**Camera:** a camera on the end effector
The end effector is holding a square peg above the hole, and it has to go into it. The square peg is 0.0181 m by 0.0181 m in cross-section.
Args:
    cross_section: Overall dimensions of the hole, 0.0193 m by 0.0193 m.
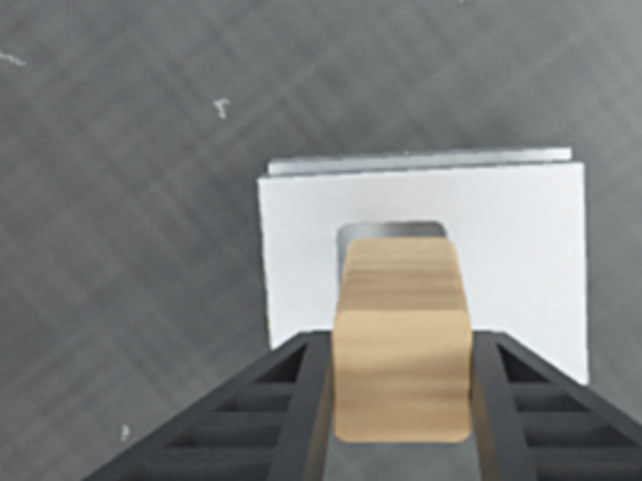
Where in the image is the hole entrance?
x=393, y=277
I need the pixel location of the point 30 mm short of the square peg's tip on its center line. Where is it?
x=402, y=358
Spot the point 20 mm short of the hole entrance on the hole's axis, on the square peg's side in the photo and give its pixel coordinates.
x=391, y=315
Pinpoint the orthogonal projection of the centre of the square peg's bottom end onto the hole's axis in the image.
x=392, y=289
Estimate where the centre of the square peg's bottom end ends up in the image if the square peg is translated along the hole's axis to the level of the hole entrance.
x=402, y=278
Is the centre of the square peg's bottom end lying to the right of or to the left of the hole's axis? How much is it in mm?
Right, 1.6 mm
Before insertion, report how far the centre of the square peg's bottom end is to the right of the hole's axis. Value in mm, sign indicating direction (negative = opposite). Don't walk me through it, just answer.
1.6
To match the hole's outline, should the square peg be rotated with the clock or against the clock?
against
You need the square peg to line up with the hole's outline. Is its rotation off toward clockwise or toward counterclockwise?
It's off toward clockwise.
